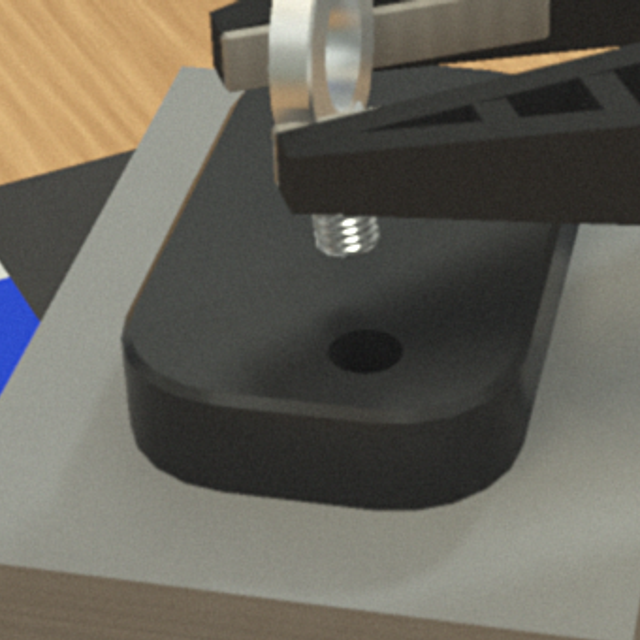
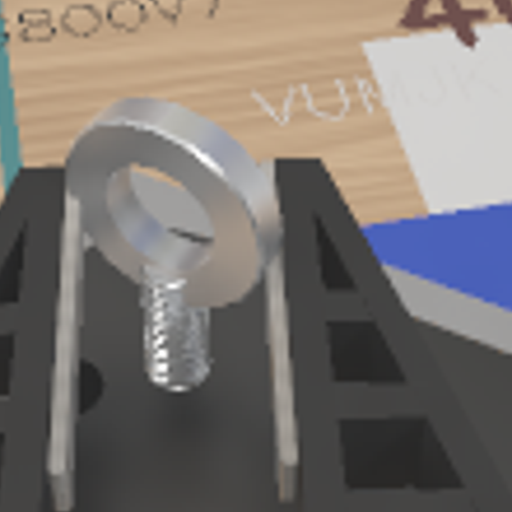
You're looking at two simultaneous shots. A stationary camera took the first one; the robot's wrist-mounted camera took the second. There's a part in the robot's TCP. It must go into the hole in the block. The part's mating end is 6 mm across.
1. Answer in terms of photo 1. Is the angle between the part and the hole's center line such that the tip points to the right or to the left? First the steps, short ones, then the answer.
Tip at x=348, y=241
20 mm back along its center line: x=324, y=51
If it were straight, that would be at x=342, y=48
The difference has a component of 17.7 px to the left
At about 11.53 px/mm, that's 17.7 / 11.53 = 1.5 mm
Its upper end leans asin(1.5 / 20) = 4° that way, so its tip points to the right
=> right
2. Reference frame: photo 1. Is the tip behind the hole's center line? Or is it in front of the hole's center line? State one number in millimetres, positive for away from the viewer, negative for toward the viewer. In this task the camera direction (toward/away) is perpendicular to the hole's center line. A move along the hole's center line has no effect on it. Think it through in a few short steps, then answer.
Photo 1: tip at x=348, y=241, hole at x=365, y=351
Photo 2: tip at x=178, y=367, hole at x=68, y=387
Let g be the gap along the axis, d the offset away from photo 1's camera, and s the offset to the right in photo 1
s ≈ -1.3 mm
In photo 1 it looks 10.2 mm out along the axis: 0.81 g + 0.59 d = 10.2
In photo 2 it looks 10.3 mm across the axis (right is positive): 0.91 d - 0.42 s = 10.3
Solving: g = 4.8 mm, d = 10.7 mm
=> 10.7
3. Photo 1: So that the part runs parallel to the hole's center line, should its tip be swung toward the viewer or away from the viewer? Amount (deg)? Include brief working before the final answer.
If it were straight, the part would be seen about 57° from end-on
It's seen about 55° from end-on
Its upper end leans 57 - 55 = 2° toward the viewer, so its tip points away from the viewer
=> toward, 2°
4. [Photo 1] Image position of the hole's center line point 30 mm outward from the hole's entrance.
x=358, y=54
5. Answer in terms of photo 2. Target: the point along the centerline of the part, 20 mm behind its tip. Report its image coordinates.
x=171, y=209
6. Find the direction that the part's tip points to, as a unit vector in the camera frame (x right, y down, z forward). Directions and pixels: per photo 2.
[0.00, 0.80, 0.60]
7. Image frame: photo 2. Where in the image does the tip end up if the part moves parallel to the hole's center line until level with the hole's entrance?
x=180, y=398
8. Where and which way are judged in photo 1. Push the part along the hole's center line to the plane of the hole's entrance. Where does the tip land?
x=349, y=284
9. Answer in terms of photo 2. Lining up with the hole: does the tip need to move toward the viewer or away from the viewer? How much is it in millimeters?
away, 2.7 mm
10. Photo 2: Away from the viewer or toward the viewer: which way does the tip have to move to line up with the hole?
away
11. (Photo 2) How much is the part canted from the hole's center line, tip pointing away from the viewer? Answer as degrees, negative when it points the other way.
-5
